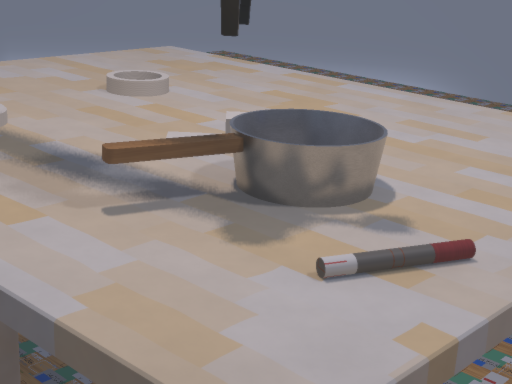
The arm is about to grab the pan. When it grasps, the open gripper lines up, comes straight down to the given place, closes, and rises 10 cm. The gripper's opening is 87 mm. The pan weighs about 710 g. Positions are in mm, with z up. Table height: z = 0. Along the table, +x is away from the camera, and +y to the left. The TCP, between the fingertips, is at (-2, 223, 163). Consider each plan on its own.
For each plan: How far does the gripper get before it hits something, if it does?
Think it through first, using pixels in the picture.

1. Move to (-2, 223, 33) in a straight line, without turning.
Path of the gripper's tip: (236, 29) to (230, 163)
Height above the table: 163 mm to 33 mm
After 100 mm, a finger hits the pan at (233, 122).
Answer: About 100 mm

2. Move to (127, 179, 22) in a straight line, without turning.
Path of the gripper's tip: (236, 29) to (272, 143)
Height above the table: 163 mm to 22 mm
Nothing is in the way.
Answer: All the way

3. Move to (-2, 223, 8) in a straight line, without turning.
Path of the gripper's tip: (236, 29) to (229, 187)
Height above the table: 163 mm to 8 mm
After 100 mm, a finger hits the pan at (233, 122).
Answer: About 100 mm

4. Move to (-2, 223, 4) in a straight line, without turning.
Path of the gripper's tip: (236, 29) to (229, 191)
Height above the table: 163 mm to 4 mm
After 100 mm, a finger hits the pan at (233, 122).
Answer: About 100 mm
